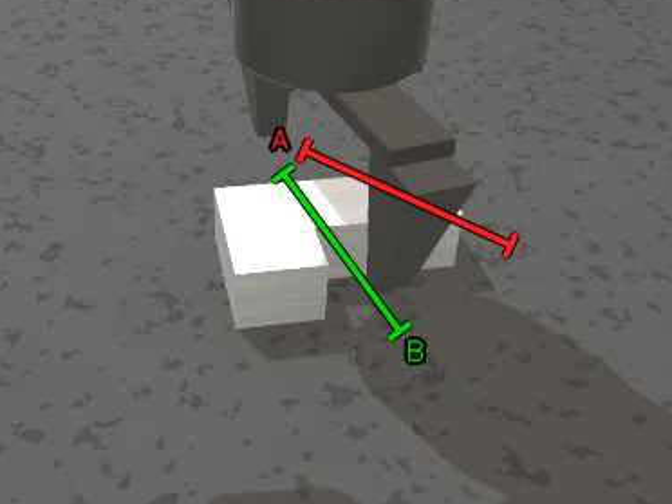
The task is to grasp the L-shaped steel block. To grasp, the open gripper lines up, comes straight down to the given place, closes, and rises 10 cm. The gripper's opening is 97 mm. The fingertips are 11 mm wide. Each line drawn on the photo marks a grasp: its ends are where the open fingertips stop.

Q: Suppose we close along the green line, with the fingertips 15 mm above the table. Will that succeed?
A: Yes.
